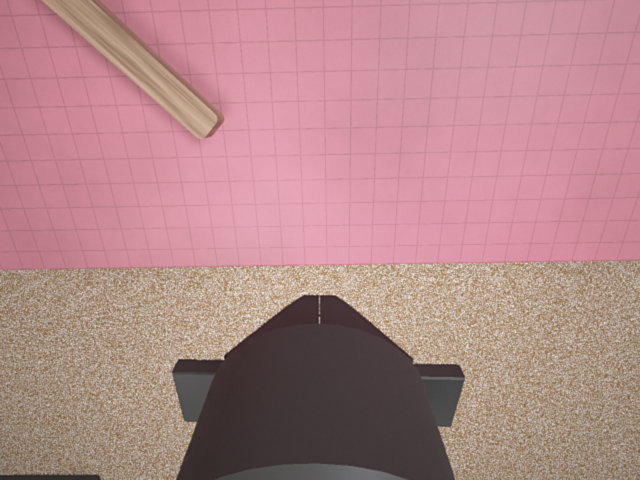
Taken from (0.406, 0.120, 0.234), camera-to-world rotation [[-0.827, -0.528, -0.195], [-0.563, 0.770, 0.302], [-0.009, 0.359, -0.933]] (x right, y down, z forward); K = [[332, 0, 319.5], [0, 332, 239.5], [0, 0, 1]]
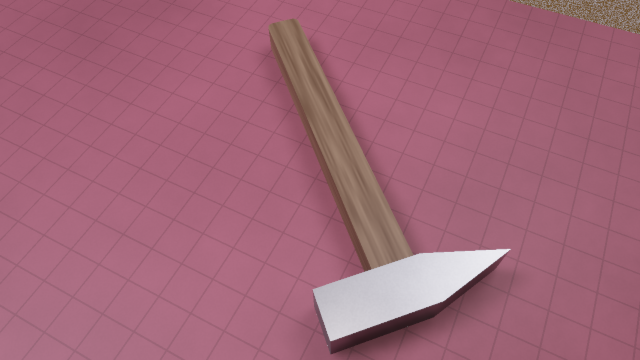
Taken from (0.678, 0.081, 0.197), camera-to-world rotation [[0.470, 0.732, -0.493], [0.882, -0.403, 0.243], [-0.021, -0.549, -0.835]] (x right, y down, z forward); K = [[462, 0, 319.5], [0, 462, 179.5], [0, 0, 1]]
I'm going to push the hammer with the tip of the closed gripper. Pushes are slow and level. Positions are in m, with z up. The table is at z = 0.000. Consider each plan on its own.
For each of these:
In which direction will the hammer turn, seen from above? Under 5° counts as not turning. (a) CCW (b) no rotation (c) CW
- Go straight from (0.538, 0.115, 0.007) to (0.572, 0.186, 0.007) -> c
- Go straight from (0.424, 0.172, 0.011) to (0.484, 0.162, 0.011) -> b
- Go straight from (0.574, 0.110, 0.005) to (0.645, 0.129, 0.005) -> a
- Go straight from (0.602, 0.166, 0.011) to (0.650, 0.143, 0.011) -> c
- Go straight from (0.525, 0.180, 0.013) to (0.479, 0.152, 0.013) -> a
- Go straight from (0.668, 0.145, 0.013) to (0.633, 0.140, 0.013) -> b
